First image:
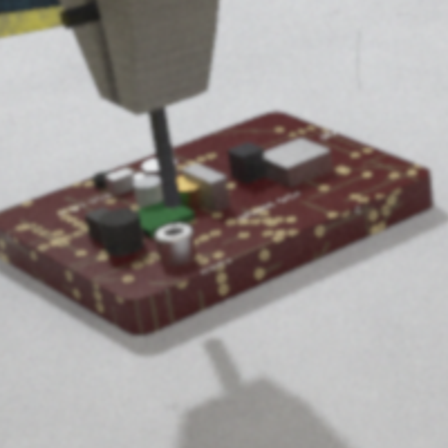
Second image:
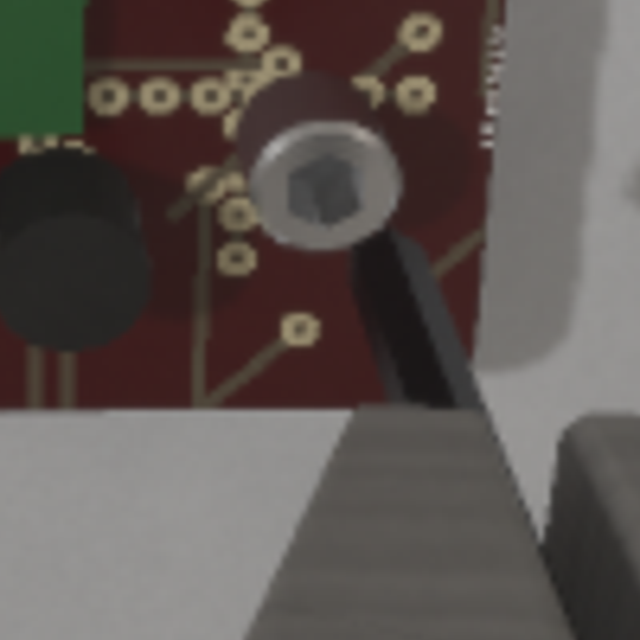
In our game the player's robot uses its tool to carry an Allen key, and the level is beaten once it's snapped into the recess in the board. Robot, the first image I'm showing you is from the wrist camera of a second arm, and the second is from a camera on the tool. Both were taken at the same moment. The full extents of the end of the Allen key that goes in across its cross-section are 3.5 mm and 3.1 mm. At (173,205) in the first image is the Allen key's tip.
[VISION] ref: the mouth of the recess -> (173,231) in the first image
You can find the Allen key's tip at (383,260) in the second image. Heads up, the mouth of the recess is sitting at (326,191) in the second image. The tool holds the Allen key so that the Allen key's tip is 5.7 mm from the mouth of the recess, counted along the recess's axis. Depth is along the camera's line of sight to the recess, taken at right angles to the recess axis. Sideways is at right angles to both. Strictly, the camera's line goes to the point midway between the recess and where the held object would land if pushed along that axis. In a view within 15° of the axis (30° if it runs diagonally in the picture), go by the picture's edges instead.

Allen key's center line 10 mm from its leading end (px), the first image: (164,154)
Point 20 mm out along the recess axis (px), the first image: (156,130)
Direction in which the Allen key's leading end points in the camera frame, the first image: [0.04, 0.90, 0.43]
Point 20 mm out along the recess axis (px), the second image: (419,460)
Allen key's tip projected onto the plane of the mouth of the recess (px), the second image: (358,192)
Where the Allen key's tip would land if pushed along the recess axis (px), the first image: (178,234)
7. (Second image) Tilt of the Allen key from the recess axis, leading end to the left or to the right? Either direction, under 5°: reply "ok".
ok
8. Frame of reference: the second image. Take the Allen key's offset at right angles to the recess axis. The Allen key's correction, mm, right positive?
-1.4 mm
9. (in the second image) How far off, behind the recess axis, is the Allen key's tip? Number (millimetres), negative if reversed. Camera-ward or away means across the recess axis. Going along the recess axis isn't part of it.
0.5
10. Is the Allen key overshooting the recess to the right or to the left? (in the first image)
right
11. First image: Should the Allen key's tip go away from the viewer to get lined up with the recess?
Yes
